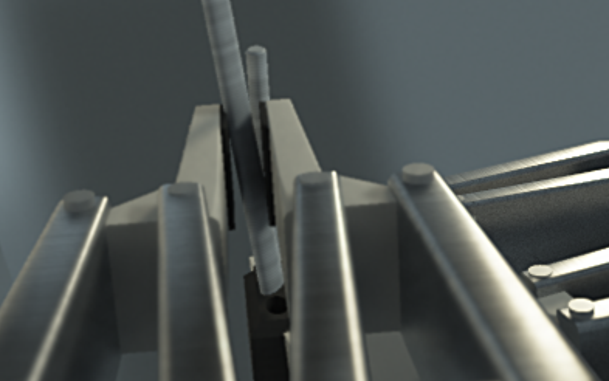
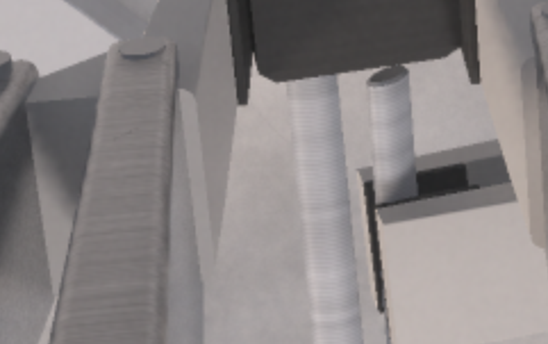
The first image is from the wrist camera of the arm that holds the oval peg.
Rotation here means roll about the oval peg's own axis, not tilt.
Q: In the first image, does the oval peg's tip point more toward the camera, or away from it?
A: Away

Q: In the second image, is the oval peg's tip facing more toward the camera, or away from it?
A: Toward

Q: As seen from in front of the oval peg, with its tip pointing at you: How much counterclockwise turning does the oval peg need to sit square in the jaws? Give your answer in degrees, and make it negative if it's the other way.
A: -30

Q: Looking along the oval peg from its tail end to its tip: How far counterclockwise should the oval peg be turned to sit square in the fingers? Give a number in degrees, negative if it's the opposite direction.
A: 30
